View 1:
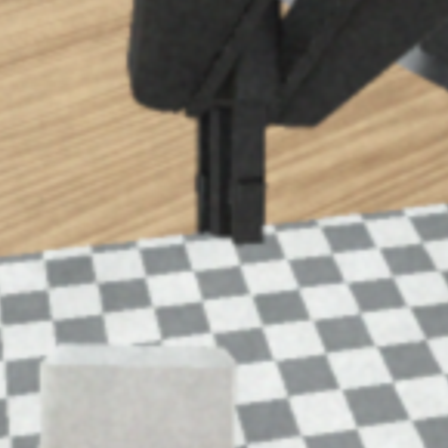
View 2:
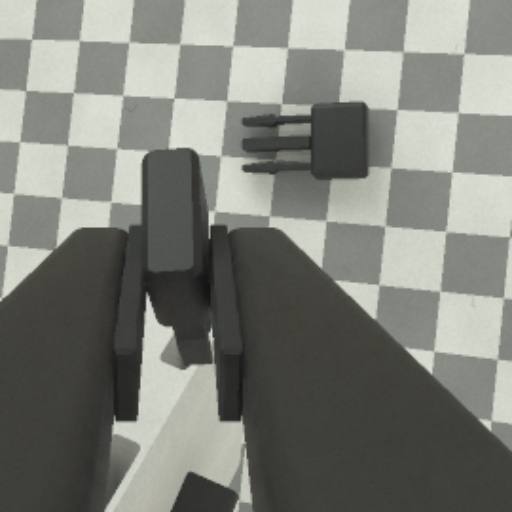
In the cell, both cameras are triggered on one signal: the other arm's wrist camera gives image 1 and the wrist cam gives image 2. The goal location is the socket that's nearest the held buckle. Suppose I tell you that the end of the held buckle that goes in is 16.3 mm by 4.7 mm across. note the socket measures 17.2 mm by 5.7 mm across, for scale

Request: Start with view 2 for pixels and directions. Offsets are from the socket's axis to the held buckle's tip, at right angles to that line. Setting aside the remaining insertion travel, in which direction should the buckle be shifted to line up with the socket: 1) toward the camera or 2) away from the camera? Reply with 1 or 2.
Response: 2
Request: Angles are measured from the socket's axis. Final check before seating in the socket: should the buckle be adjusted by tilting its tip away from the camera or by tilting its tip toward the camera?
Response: It should be adjusted by tilting its tip 13° toward the camera.
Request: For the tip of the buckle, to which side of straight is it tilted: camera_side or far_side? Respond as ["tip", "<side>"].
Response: ["tip", "far_side"]
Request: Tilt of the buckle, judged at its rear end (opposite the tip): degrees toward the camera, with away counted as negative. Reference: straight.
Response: 13°
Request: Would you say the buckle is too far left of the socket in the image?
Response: No
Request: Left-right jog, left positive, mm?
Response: 1 mm
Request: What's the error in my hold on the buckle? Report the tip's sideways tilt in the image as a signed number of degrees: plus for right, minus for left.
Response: 7°
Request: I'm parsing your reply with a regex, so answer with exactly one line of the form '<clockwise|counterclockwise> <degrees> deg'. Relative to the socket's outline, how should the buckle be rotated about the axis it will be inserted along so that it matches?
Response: clockwise 26 deg
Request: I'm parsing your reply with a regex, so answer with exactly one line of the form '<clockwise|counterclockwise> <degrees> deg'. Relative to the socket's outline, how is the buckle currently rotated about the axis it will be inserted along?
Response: counterclockwise 26 deg
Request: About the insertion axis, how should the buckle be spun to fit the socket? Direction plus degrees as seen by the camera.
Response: CW 26°
